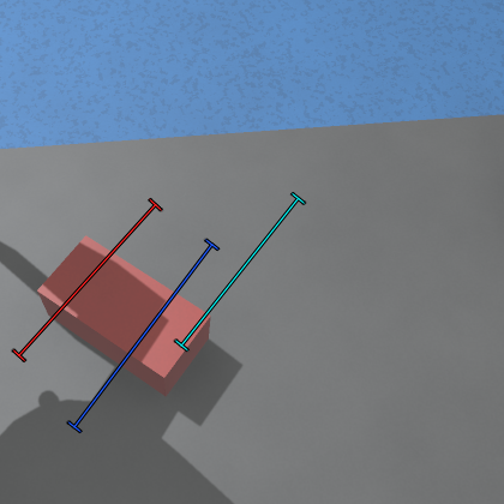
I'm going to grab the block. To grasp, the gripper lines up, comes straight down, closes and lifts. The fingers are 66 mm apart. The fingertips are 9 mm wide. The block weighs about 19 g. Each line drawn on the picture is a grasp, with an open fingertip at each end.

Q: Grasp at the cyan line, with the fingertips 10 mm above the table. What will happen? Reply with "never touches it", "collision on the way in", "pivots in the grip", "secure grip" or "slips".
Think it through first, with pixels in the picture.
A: Open fingertips: (181, 345) and (298, 198)
Way in: a finger hits the block at (167, 327).
Answer: collision on the way in
